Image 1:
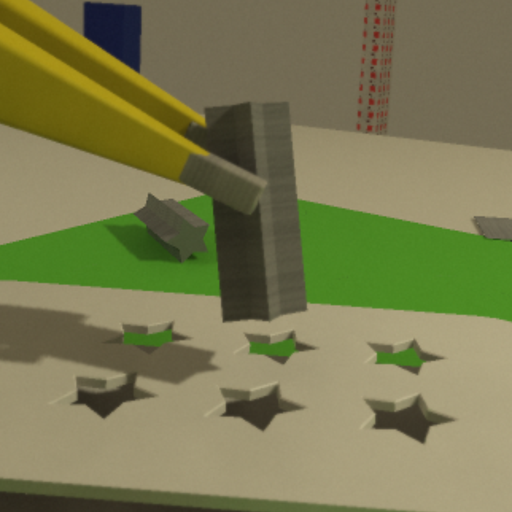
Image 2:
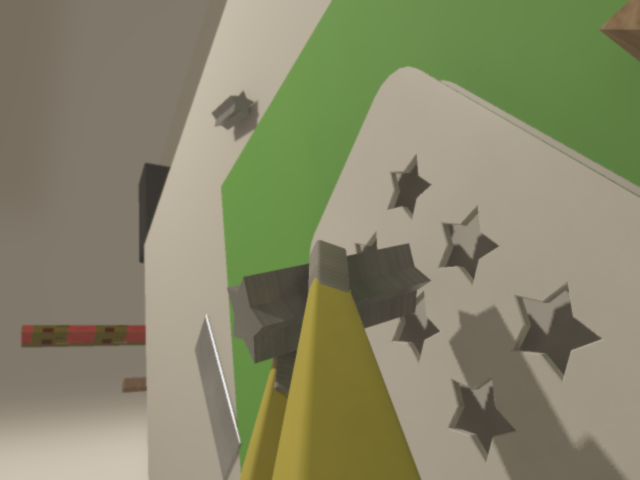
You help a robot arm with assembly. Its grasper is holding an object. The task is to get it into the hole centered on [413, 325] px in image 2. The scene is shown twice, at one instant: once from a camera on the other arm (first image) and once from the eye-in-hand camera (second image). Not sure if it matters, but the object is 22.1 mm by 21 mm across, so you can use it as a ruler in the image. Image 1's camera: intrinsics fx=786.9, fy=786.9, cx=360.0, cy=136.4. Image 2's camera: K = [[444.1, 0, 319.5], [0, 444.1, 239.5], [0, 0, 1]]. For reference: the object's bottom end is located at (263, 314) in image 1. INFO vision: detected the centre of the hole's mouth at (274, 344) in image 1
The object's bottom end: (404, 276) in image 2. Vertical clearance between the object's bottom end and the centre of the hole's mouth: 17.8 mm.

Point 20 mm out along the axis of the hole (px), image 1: (278, 279)
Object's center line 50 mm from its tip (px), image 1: (247, 125)
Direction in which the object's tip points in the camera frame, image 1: [0.09, 0.99, -0.04]
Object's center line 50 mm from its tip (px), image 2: (262, 313)
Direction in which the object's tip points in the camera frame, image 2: [0.84, -0.15, 0.53]
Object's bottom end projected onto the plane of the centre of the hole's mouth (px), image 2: (444, 279)
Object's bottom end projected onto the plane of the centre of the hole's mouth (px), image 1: (260, 378)

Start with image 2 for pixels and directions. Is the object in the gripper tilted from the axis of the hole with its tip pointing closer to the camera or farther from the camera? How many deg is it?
Farther, 0.3°

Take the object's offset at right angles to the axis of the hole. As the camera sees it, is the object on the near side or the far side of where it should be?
the near side

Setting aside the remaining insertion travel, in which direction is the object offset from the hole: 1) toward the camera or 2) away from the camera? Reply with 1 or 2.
1

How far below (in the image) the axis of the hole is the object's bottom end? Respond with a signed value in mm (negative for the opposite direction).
-16.2

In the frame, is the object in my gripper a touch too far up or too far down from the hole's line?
up

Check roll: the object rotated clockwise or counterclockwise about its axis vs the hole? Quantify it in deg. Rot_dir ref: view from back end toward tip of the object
Clockwise, 1.6°

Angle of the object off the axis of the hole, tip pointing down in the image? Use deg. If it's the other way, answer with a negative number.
-14.1

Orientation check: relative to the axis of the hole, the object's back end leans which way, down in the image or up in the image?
Down

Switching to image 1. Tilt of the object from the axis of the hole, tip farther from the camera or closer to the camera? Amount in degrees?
Closer, 11.6°

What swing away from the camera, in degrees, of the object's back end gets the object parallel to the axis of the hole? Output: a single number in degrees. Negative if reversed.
-11.6

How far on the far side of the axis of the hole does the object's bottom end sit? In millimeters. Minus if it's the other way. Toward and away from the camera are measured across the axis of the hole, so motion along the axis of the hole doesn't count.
-21.9

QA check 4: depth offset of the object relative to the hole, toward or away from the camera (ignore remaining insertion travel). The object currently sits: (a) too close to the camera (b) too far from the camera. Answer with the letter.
a
